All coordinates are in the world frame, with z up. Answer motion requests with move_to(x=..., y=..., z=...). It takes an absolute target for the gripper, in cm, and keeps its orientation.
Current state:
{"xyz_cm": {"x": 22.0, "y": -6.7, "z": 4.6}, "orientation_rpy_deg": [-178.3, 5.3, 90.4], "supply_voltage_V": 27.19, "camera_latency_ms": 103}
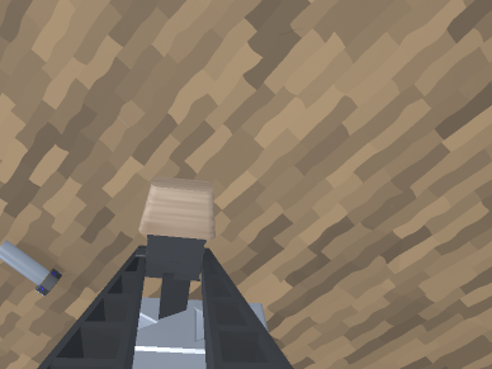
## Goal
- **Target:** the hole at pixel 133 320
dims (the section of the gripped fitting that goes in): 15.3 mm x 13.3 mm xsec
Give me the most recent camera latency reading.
103 ms
